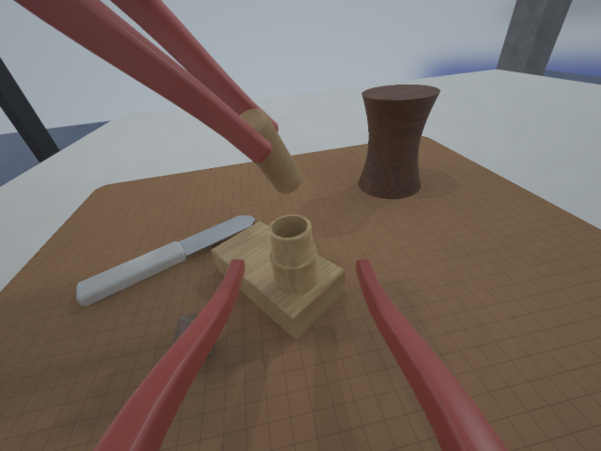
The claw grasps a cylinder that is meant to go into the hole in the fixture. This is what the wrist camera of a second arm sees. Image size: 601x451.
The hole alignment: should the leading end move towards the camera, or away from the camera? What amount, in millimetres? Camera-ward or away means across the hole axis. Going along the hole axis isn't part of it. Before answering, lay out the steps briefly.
Leading end at (289, 182), hole at (289, 226)
Gap along the axis ≈ 5.2 mm
Pushed straight in, it lands at (290, 190)
Its miss has a component of 34.9 px away from the camera
Scale that way ≈ 0.97 px/mm
Offset = 34.9 / 0.97 = 36.0 mm
Answer: towards, 36.0 mm
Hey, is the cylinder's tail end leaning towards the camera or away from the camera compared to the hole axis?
towards
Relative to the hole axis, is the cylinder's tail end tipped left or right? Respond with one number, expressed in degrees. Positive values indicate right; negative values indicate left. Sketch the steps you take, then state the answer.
Leading end at (289, 182)
30 mm back along its center line: (266, 148)
If it were straight, that would be at (283, 131)
The difference has a component of 18.7 px left
At about 1.97 px/mm, that's 18.7 / 1.97 = 9.5 mm
Its tail end leans asin(9.5 / 30) = 18° that way, so its leading end points right
Answer: -18
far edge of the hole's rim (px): (288, 216)
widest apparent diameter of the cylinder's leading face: 24 px
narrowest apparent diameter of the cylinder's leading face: 18 px
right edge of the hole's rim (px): (307, 223)
